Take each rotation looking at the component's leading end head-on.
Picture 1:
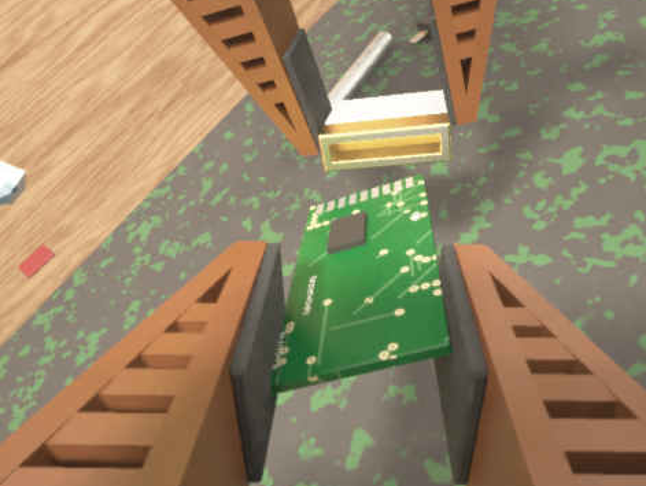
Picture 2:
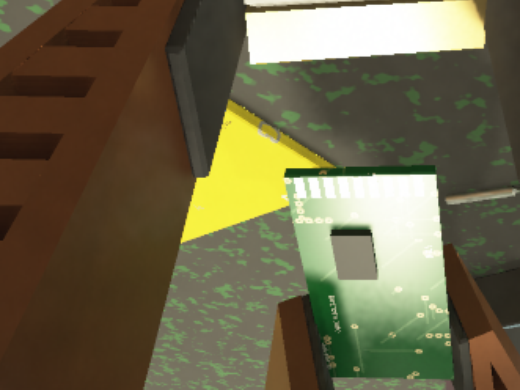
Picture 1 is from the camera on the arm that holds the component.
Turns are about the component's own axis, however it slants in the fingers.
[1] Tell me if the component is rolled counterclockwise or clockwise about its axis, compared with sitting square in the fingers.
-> Clockwise
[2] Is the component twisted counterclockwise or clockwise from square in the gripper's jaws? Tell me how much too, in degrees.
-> Clockwise, 20°
